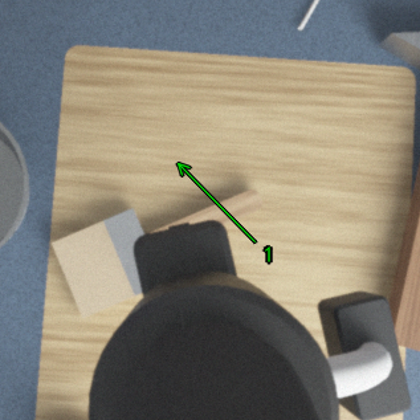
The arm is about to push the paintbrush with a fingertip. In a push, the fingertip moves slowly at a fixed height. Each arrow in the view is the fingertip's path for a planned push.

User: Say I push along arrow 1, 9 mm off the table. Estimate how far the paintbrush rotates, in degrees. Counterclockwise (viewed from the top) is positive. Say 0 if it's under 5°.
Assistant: 38
